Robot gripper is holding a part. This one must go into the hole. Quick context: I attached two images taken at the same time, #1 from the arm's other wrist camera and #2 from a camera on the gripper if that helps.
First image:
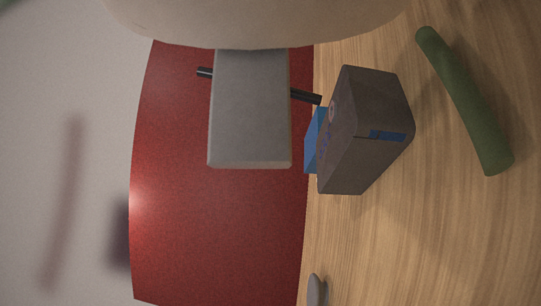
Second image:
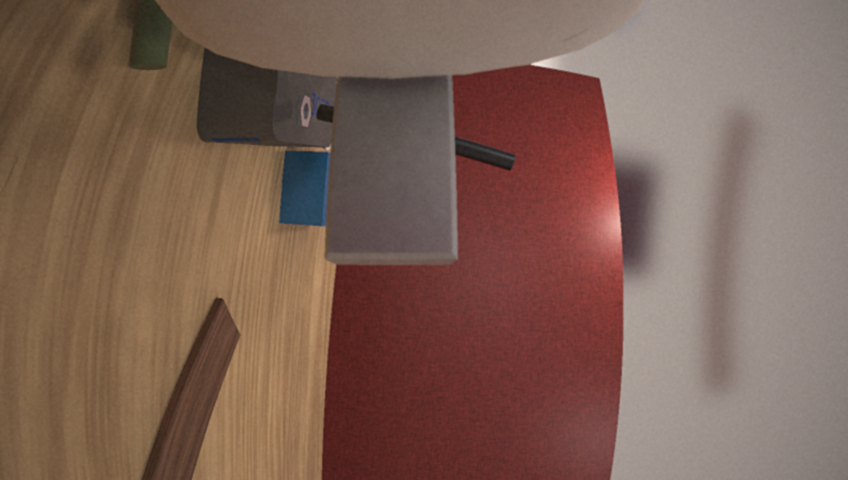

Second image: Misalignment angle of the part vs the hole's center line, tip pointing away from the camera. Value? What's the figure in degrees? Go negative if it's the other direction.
5

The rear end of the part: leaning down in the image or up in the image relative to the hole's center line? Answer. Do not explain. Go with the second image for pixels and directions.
down

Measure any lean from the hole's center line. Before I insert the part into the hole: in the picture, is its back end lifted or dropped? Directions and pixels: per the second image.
Dropped

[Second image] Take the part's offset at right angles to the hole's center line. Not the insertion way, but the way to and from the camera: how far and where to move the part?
6.9 mm farther from the camera

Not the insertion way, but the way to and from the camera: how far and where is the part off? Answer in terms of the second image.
6.9 mm too close to the camera
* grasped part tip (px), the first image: (320, 100)
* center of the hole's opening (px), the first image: (331, 111)
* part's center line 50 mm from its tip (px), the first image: (237, 79)
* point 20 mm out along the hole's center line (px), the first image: (298, 107)
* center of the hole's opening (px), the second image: (306, 111)
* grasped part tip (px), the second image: (319, 111)
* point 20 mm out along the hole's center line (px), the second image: (354, 112)
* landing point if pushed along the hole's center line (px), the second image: (300, 111)
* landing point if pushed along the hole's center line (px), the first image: (334, 102)

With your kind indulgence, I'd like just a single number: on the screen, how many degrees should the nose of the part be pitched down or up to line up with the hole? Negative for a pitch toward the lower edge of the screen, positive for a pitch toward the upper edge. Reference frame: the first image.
+10°
